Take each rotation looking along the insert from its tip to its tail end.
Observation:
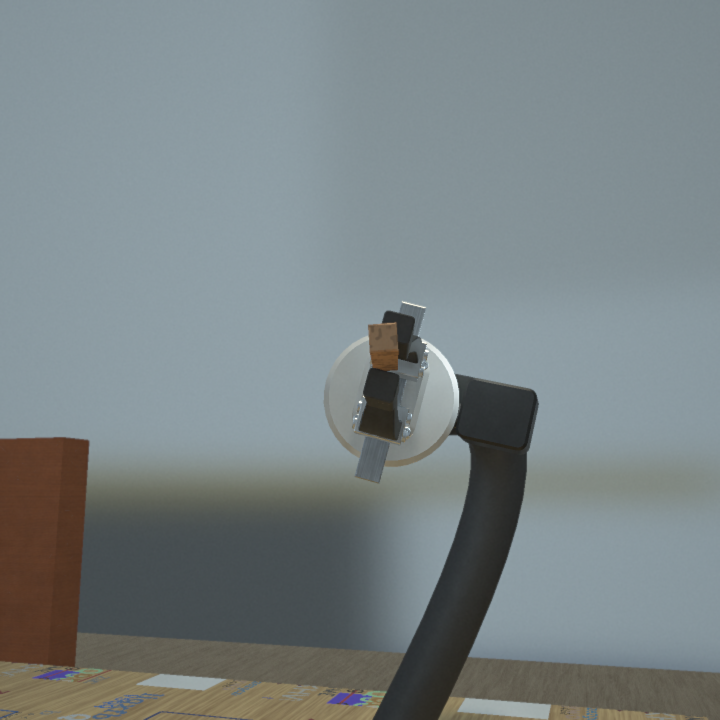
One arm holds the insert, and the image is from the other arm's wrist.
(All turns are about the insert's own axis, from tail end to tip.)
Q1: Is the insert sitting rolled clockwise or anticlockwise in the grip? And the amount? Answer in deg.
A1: anticlockwise, 19 degrees
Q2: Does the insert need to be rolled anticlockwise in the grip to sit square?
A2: no
